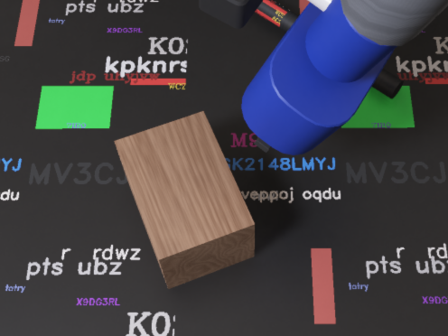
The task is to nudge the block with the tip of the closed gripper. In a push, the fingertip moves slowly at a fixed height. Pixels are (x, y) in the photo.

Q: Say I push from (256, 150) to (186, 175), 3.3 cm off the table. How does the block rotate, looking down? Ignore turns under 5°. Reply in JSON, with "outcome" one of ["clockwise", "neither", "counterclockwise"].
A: {"outcome": "counterclockwise"}
